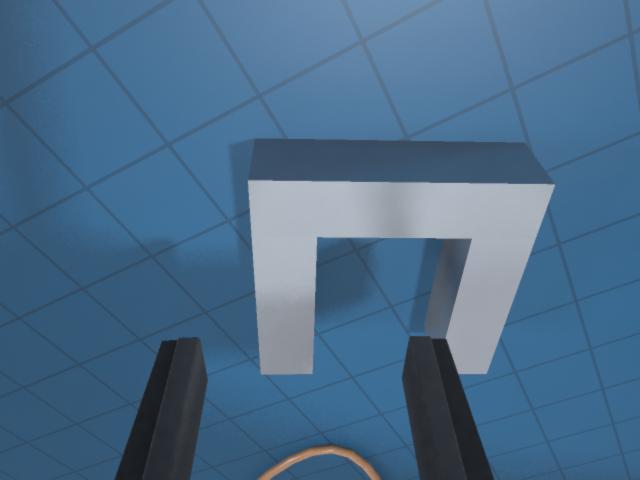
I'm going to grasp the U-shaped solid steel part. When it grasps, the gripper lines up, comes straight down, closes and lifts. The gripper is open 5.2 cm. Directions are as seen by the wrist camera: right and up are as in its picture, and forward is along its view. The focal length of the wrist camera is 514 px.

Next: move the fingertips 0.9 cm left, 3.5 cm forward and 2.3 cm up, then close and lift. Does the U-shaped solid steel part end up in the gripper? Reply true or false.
true

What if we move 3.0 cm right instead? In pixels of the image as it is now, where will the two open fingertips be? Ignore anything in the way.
(320, 358) and (519, 357)

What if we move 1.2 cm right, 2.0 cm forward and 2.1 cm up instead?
(258, 273) and (432, 272)
